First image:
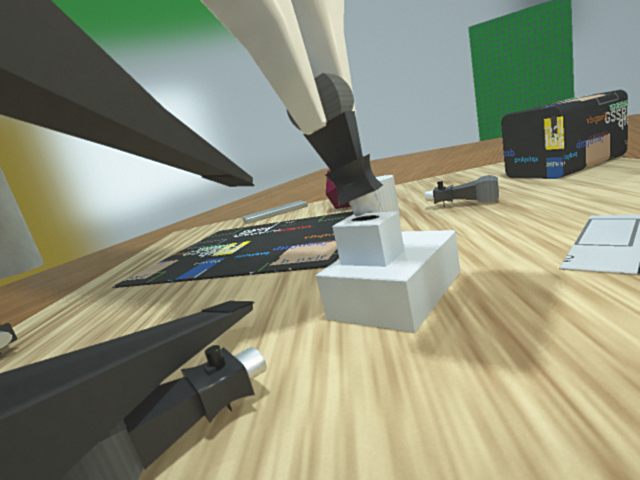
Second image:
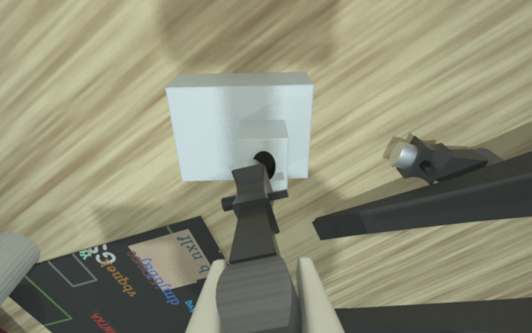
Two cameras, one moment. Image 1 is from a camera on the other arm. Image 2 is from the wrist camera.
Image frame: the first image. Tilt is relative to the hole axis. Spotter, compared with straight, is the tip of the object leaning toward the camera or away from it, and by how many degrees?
Toward the camera, 4°

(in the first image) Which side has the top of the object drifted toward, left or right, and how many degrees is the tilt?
Left, 13°

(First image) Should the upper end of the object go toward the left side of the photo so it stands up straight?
No

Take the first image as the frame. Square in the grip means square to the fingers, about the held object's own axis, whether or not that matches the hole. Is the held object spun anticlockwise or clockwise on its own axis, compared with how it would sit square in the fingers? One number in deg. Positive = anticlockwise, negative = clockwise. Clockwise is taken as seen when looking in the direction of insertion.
12

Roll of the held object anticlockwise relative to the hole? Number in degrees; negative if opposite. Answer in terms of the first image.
13

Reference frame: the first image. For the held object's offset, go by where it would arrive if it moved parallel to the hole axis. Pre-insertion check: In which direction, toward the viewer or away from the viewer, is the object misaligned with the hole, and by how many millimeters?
Away from the viewer, 3.0 mm
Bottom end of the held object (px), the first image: (368, 211)
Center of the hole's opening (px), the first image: (365, 218)
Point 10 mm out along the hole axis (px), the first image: (359, 191)
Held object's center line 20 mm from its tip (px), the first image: (345, 160)
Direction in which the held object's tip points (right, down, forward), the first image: [0.42, 0.89, 0.18]
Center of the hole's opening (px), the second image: (263, 166)
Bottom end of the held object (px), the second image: (253, 170)
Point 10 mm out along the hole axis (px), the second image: (264, 184)
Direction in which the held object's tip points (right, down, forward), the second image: [-0.09, -0.68, 0.73]
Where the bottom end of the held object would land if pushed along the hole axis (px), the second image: (253, 168)
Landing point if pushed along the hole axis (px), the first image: (368, 215)

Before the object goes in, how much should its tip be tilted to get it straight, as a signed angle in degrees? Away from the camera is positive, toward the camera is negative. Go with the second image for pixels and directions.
+13°

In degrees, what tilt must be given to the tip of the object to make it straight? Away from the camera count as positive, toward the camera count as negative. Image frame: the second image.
+13°
